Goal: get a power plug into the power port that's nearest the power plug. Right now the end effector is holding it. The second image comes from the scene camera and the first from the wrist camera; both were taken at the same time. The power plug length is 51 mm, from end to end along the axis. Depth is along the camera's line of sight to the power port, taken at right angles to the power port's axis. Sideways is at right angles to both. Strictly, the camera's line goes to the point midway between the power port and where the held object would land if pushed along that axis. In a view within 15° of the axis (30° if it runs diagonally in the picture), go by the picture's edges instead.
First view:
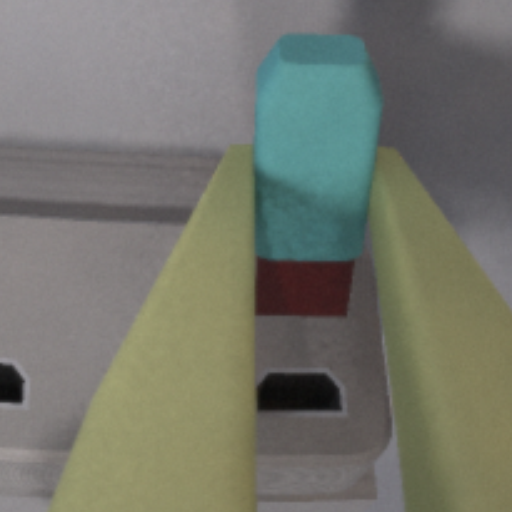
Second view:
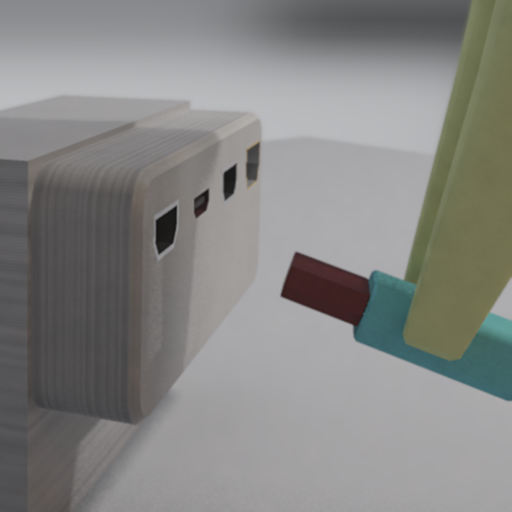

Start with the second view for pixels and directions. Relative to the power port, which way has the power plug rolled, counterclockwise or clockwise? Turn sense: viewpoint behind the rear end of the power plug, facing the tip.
clockwise

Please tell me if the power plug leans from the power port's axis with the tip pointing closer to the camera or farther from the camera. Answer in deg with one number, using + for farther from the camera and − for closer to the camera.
-10

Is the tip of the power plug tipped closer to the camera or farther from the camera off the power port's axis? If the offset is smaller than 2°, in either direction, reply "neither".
closer

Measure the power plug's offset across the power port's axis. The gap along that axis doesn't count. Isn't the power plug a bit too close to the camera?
No

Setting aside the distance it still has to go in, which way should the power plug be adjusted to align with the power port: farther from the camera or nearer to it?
Nearer

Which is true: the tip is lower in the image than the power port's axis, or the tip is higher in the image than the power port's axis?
lower

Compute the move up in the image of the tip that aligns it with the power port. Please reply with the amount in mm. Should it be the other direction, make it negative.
6

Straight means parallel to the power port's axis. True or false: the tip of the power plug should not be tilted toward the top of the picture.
True
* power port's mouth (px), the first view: (298, 392)
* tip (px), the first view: (299, 301)
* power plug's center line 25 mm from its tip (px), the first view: (309, 191)
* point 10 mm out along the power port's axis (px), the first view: (308, 373)
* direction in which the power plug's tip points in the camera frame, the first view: [-0.05, 0.82, 0.56]
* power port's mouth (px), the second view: (166, 230)
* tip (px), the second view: (287, 274)
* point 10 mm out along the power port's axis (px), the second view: (213, 235)
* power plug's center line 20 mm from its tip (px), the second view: (385, 311)
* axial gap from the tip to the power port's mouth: 25 mm
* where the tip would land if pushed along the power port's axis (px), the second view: (170, 261)
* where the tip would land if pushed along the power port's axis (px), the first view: (276, 356)
